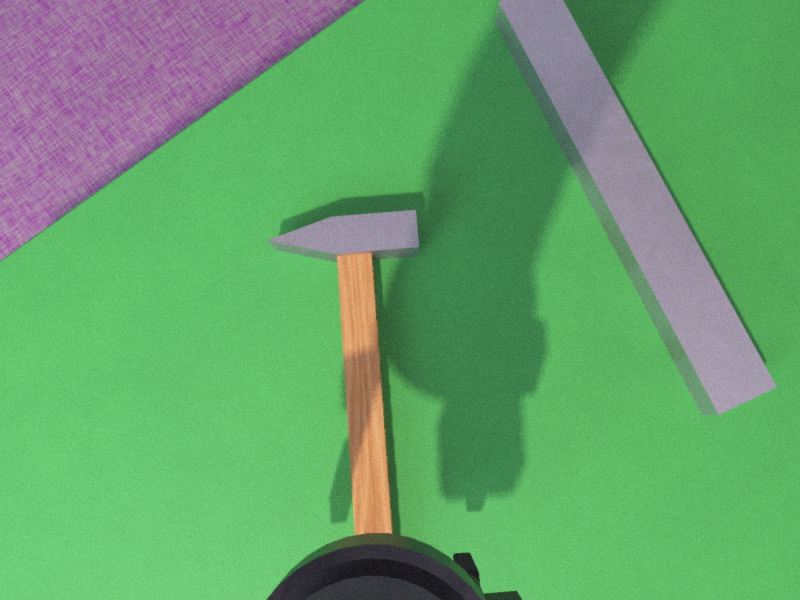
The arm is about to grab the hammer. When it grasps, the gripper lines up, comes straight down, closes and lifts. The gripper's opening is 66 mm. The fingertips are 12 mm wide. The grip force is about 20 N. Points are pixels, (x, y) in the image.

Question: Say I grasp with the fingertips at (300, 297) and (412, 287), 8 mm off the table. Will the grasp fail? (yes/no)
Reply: no
